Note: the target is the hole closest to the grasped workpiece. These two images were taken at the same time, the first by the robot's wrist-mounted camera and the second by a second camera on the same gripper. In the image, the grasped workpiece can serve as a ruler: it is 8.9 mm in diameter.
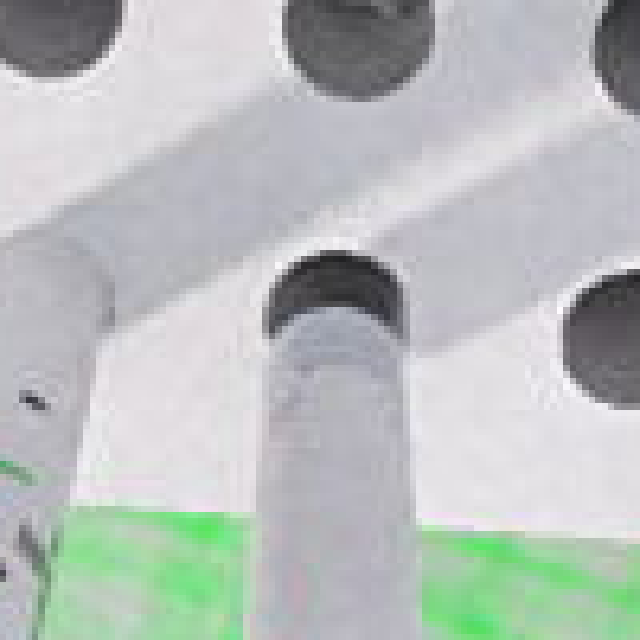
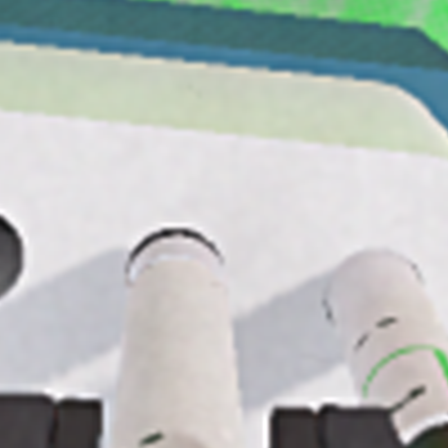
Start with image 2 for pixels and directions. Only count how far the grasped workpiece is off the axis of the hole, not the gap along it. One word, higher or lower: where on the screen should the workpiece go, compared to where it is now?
lower

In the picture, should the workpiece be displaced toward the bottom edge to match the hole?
Yes

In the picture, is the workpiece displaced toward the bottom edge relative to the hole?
No
